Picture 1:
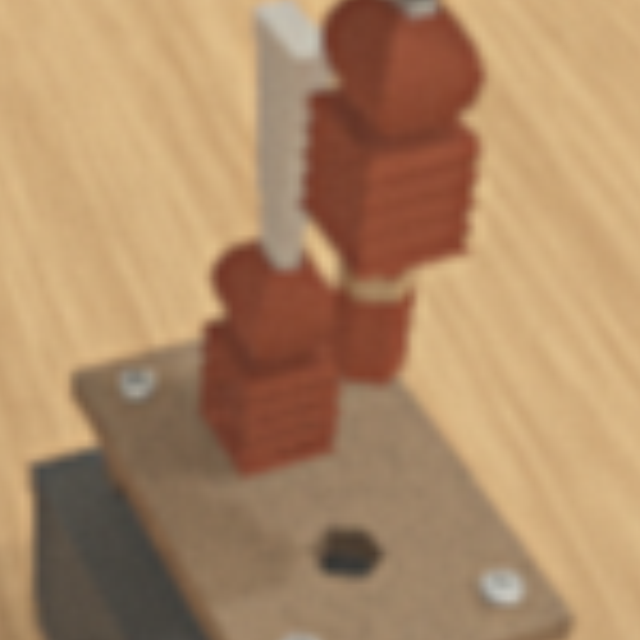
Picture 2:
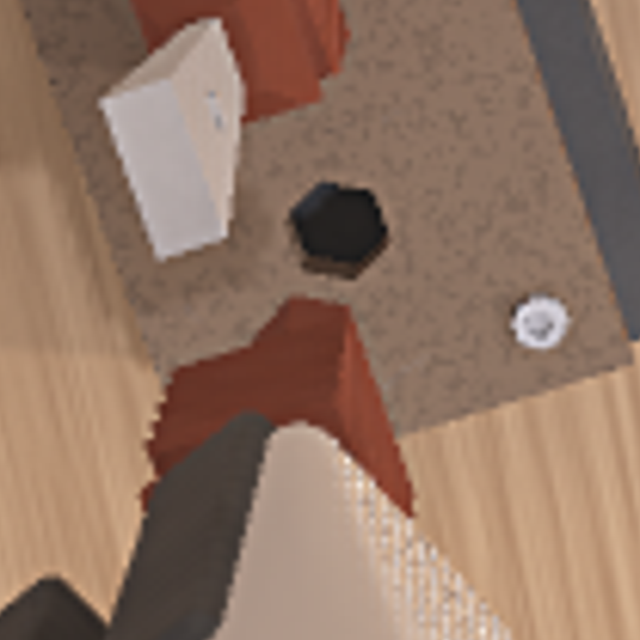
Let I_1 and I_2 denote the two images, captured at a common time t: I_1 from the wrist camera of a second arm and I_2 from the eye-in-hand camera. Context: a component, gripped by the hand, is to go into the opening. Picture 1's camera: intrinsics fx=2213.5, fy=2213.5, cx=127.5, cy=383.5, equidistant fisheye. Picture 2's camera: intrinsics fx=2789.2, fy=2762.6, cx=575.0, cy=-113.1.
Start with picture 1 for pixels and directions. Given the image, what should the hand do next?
It's lined up and straight, so slide it straight in.
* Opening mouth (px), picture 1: (347, 552)
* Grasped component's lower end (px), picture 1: (367, 363)
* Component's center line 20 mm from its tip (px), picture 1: (386, 192)
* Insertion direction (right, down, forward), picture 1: [-0.01, 0.74, 0.67]
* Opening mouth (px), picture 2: (337, 231)
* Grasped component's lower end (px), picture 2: (311, 344)
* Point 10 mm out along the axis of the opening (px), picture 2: (328, 272)
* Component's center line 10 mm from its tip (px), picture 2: (300, 399)
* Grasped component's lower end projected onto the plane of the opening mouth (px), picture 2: (336, 230)
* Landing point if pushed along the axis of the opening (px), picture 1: (345, 552)
